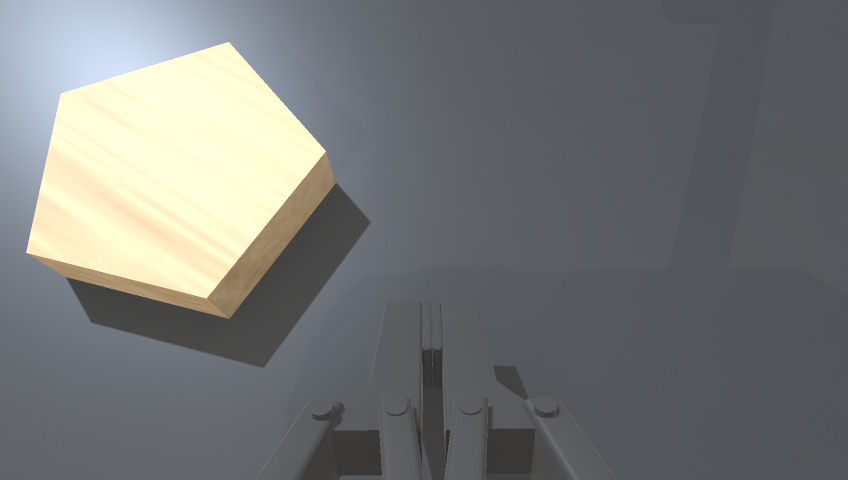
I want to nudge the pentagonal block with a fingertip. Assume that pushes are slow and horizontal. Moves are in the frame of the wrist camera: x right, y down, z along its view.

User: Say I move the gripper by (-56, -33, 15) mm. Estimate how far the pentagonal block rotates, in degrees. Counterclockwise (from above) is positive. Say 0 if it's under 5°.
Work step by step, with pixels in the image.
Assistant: The push goes from (431, 321) to (237, 202).
In the image, it goes mostly left.
The center of mass is at (183, 176). Projected to the push's height, it's at (179, 172).
The push's line passes through the center of mass.
Pushing left, through the center of mass, slides it with almost no turn.
Answer: 0
